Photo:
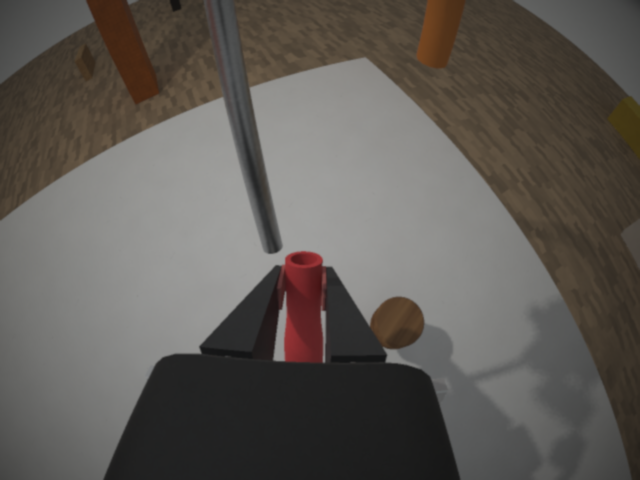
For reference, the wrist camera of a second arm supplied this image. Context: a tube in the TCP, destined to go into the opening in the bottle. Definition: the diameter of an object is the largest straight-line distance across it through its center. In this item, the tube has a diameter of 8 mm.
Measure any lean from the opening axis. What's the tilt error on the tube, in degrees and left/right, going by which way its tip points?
8° right

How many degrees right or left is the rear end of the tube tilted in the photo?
8° left.

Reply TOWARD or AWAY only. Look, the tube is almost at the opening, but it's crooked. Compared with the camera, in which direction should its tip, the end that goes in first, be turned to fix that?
TOWARD

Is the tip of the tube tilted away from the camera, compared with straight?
Yes

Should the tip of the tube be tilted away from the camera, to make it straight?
No

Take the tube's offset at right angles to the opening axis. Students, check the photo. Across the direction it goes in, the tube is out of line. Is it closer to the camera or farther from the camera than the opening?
Closer

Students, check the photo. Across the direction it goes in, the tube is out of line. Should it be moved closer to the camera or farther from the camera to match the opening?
Farther

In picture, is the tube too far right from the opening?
No

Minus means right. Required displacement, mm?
-13.6 mm
